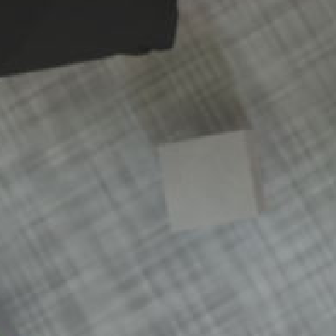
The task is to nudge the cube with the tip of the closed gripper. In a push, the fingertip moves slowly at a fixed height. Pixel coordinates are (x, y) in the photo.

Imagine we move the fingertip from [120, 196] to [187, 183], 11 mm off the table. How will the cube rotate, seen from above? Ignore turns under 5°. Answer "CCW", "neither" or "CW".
neither
